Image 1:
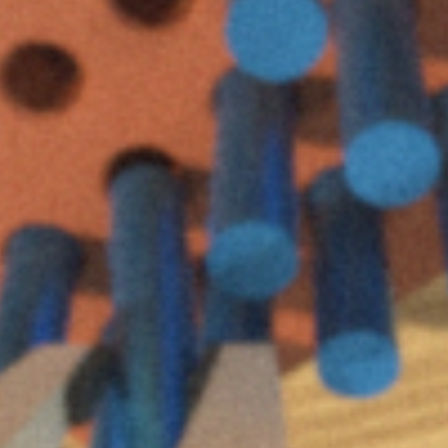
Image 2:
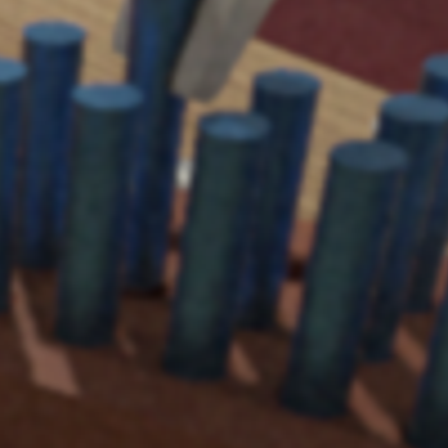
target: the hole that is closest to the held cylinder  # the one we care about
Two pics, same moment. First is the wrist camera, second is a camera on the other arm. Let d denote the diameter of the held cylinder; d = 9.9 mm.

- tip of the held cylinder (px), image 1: (147, 197)
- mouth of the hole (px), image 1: (146, 182)
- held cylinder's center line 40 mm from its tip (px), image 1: (158, 403)
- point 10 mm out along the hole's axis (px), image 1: (141, 223)
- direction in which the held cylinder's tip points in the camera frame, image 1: [-0.14, -0.66, 0.74]
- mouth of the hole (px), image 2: (139, 282)
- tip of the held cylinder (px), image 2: (136, 272)
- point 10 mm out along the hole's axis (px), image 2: (146, 224)
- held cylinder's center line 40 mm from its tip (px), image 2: (162, 26)
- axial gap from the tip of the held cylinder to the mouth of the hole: 2.1 mm
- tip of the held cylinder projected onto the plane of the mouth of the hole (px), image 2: (134, 284)
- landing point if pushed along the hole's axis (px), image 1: (149, 189)
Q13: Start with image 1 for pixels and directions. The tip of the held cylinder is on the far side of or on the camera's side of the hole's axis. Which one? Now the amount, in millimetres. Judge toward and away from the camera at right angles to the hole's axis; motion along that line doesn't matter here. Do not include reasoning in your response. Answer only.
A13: far side, 0.9 mm
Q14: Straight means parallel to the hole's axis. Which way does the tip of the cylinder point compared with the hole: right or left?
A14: Left
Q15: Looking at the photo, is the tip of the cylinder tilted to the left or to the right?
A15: To the left.
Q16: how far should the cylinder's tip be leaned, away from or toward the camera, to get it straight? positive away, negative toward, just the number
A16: +2°
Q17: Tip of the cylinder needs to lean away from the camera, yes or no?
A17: Yes
